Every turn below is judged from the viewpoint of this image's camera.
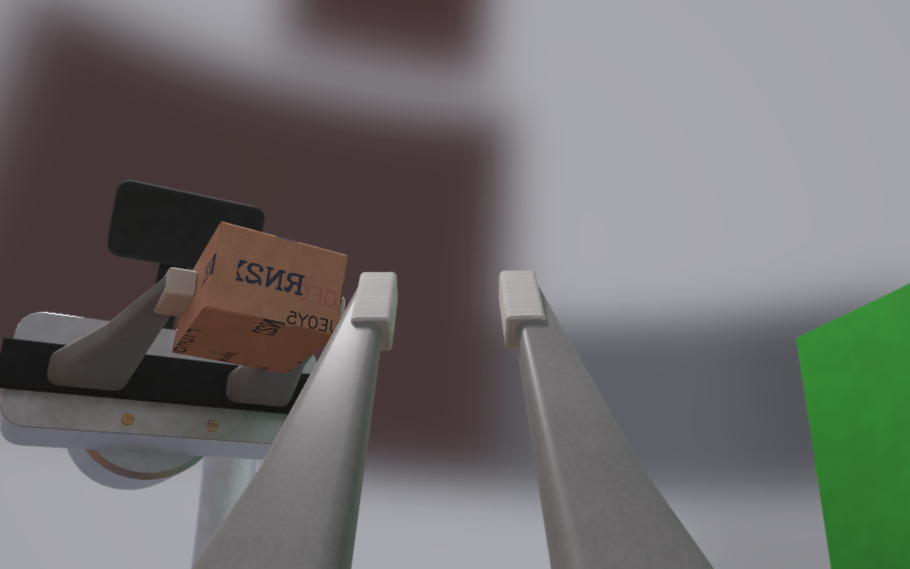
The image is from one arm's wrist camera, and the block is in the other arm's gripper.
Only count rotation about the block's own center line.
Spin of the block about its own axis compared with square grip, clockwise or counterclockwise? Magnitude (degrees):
clockwise, 4.3 degrees

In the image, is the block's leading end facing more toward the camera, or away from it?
toward

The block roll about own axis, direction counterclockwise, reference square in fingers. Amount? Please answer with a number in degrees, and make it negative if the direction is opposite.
-4.3
